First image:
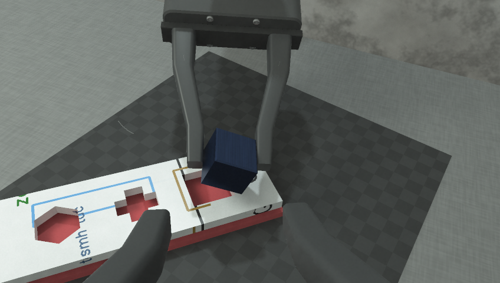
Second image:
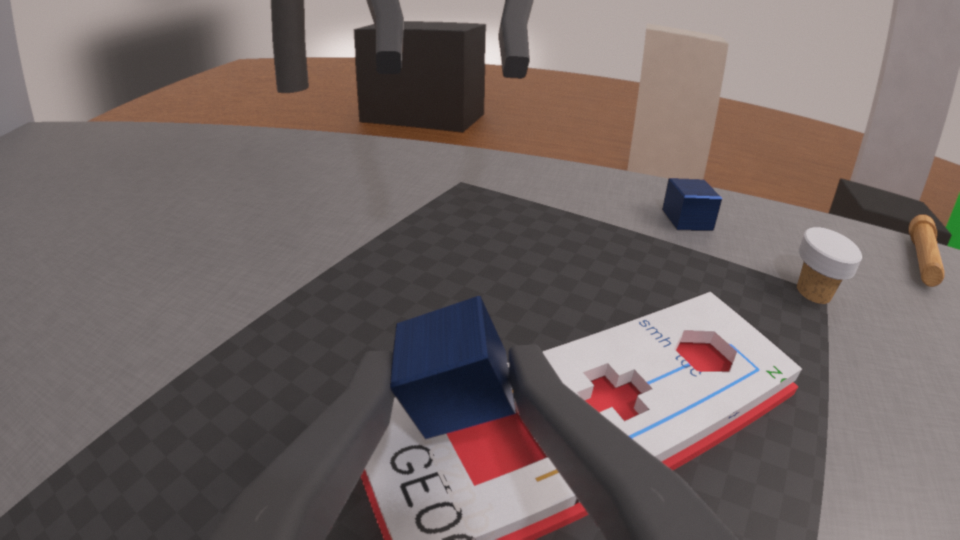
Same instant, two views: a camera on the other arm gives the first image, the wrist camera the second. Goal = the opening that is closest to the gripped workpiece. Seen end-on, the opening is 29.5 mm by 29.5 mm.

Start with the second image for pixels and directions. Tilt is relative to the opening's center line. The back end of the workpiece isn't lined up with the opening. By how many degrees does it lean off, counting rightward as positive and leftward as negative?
-21.4°

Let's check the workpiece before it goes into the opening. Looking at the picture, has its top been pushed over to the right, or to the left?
Left

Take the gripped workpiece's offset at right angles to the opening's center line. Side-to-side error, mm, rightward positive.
-9 mm

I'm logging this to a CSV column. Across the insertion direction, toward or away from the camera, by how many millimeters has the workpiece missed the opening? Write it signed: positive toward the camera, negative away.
-3

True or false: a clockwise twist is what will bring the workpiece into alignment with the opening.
False

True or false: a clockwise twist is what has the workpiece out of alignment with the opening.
True
